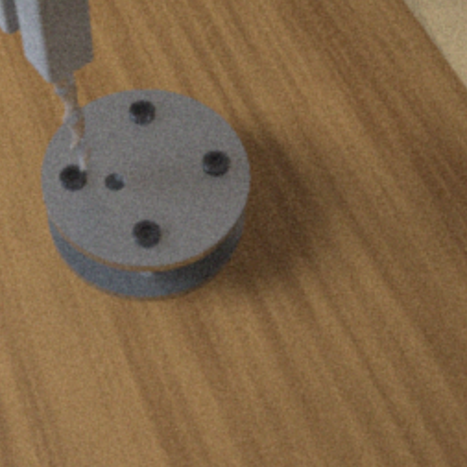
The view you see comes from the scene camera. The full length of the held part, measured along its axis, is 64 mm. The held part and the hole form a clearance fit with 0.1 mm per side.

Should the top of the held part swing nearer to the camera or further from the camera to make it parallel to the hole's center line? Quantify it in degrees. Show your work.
If it were straight, the held part would be seen about 33° from end-on
It's seen about 29° from end-on
Its top leans 33 - 29 = 4° nearer to the camera, so its leading end points further from the camera
Answer: 4 degrees further
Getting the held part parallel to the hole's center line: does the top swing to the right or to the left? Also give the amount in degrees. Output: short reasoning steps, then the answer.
Leading end at (85, 162)
30 mm back along its center line: (66, 94)
If it were straight, that would be at (76, 84)
The difference has a component of 10.2 px to the left
At about 4.88 px/mm, that's 10.2 / 4.88 = 2.1 mm
Its top leans asin(2.1 / 30) = 4° that way, so its leading end points to the right
Answer: 4 degrees right
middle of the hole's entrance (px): (115, 181)
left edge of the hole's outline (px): (104, 182)
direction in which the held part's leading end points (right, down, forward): [0.15, 0.50, 0.85]
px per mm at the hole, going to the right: 4.2
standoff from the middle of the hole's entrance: 9.6 mm
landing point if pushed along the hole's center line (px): (87, 183)
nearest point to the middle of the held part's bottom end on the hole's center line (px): (113, 160)
